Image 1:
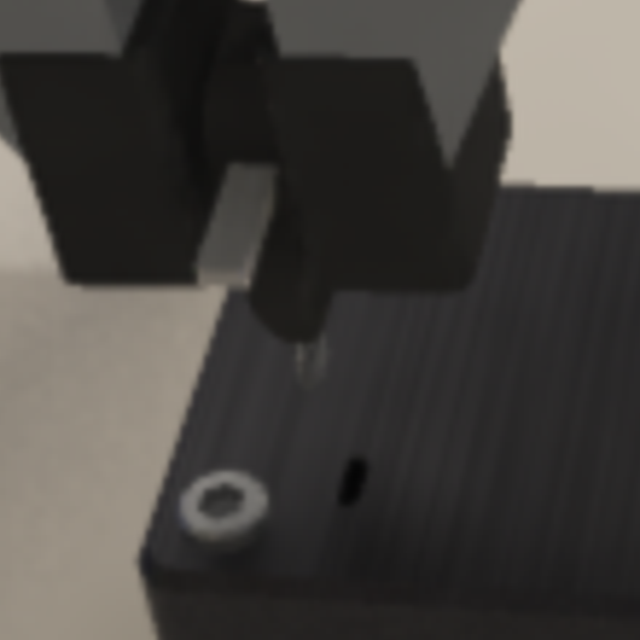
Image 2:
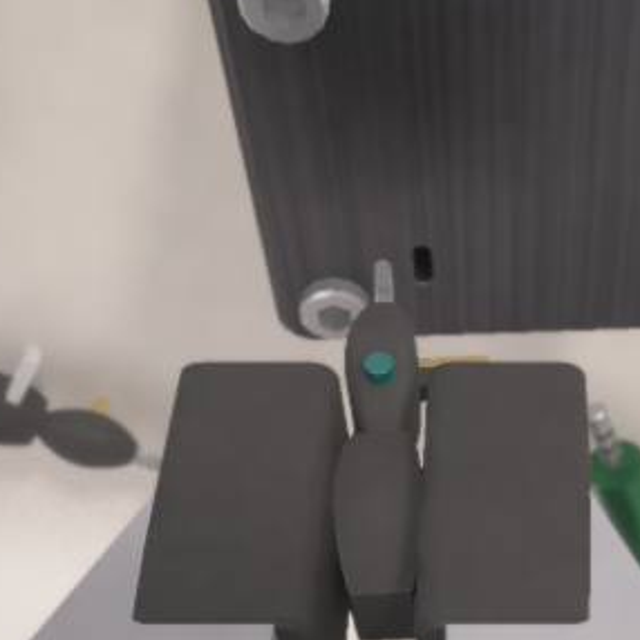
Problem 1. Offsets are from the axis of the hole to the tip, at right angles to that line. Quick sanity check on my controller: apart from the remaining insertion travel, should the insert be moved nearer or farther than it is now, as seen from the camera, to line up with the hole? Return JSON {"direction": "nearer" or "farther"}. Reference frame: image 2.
{"direction": "farther"}
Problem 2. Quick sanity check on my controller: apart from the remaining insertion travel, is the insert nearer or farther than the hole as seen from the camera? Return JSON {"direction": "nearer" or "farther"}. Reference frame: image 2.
{"direction": "nearer"}
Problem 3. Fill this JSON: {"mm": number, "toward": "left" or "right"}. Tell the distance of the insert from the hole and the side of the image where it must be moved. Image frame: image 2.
{"mm": 3.1, "toward": "right"}
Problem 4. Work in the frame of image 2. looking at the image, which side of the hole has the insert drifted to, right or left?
left
